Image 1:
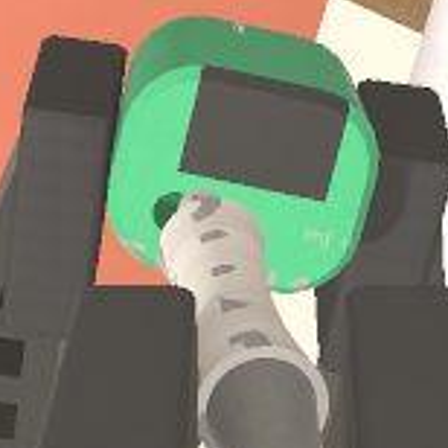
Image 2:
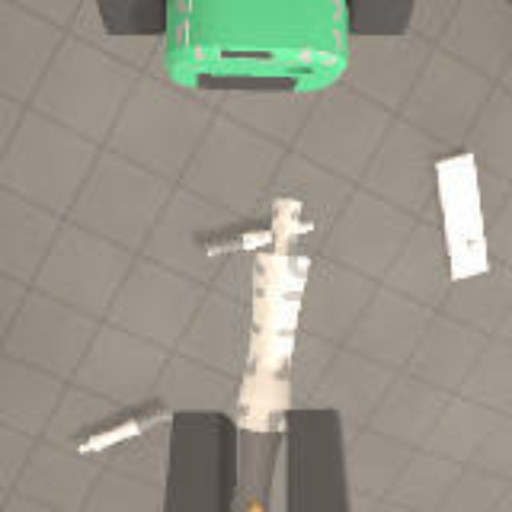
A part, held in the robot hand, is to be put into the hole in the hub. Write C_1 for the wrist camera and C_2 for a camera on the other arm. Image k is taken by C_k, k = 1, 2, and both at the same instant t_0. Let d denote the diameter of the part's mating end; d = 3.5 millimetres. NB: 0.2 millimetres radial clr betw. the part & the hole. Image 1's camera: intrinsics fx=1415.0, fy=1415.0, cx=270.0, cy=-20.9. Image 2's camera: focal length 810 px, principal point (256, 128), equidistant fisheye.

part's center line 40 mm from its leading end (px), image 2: (252, 497)
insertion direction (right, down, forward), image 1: [-0.07, -0.22, 0.97]

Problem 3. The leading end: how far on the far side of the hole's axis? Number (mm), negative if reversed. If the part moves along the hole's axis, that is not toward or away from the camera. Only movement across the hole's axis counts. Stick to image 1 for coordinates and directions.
-7
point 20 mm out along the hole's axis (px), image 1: (175, 315)
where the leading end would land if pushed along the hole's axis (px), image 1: (196, 141)
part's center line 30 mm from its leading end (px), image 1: (262, 409)
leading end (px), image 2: (287, 200)
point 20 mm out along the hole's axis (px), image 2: (297, 230)
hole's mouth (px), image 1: (175, 213)
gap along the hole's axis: 16 mm
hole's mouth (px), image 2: (299, 70)
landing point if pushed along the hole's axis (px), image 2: (289, 82)
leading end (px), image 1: (200, 209)
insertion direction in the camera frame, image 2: [0.02, -0.98, 0.17]
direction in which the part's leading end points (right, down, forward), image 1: [-0.16, -0.22, 0.96]

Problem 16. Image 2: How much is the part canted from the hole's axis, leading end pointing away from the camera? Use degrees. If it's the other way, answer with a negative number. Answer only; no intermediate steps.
-1
